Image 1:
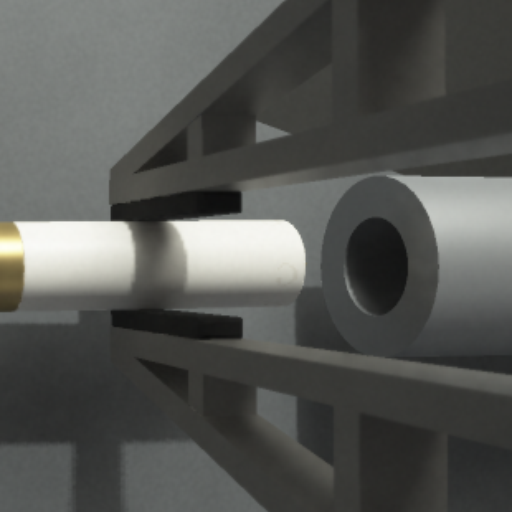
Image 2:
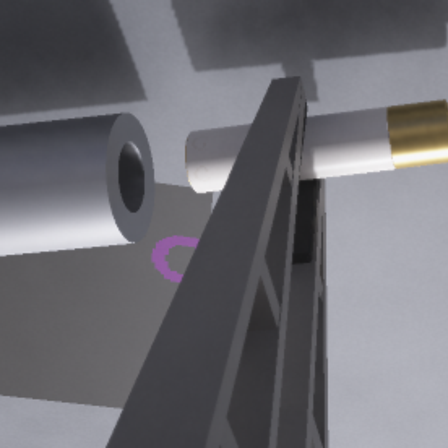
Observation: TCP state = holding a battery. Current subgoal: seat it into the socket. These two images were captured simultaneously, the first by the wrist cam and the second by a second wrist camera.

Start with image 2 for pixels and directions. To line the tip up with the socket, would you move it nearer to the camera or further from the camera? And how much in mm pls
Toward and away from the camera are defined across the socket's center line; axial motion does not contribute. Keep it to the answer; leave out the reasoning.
nearer, 2.4 mm
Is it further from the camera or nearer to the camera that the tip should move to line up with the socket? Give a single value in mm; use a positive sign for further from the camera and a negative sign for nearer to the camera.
-2.4
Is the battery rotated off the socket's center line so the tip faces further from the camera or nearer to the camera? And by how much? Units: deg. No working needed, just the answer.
nearer, 1°
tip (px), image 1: (284, 263)
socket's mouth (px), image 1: (374, 266)
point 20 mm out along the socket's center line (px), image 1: (218, 266)
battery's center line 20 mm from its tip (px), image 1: (126, 265)
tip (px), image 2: (193, 161)
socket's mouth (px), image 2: (131, 177)
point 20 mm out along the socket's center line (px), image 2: (248, 165)
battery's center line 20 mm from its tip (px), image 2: (309, 147)
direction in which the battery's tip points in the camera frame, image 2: [-0.99, 0.13, 0.07]
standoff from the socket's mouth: 10.0 mm
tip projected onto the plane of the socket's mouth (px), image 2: (136, 167)
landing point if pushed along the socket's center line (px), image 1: (359, 263)
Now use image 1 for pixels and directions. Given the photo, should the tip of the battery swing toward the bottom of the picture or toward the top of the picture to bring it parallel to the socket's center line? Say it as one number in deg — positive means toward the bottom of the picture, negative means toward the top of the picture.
1
